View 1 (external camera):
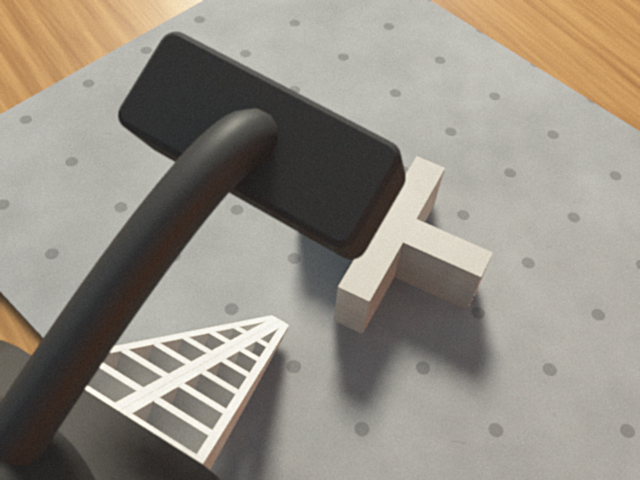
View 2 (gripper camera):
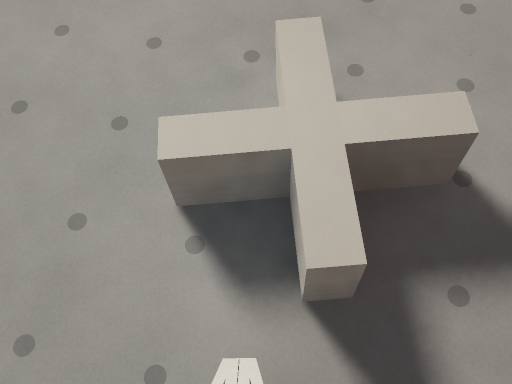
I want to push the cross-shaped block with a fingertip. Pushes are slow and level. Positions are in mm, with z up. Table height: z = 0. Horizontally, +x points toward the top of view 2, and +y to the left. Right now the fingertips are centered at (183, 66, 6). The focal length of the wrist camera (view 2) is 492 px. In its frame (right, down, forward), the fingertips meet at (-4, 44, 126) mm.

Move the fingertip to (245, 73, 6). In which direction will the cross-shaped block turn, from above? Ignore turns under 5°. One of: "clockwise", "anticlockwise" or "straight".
clockwise
